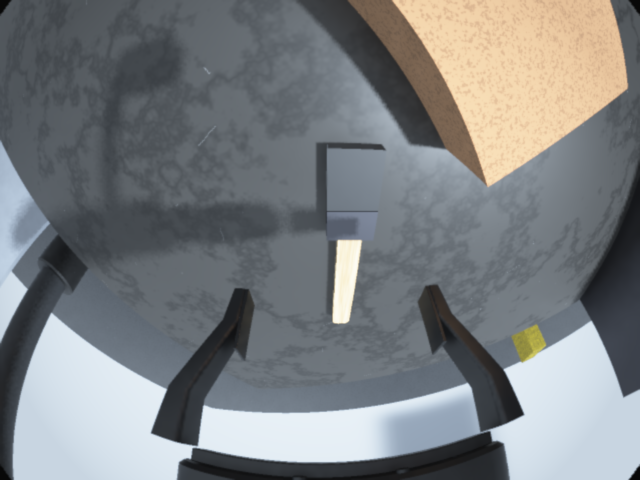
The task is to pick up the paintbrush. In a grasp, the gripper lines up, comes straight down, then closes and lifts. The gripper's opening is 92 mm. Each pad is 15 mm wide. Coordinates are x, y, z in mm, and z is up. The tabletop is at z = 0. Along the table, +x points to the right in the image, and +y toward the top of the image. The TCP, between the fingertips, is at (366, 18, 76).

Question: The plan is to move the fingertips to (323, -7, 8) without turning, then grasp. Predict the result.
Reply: A finger hits the paintbrush on the way in.
